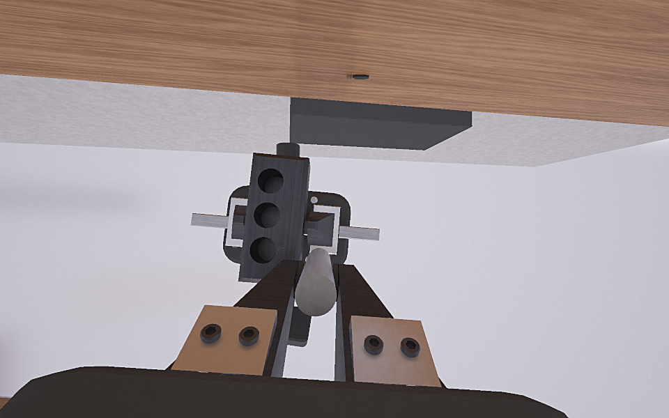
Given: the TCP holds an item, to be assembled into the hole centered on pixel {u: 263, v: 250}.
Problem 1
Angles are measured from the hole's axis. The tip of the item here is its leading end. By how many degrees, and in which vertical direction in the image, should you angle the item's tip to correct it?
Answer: 5° down
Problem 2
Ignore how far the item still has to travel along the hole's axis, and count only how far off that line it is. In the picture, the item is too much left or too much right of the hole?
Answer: Too much right
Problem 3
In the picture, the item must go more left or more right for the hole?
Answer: More left
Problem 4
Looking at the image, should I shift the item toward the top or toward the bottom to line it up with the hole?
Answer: Shift it toward the top of the image.
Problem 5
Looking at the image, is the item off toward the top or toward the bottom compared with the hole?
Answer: It's off toward the bottom of the image.
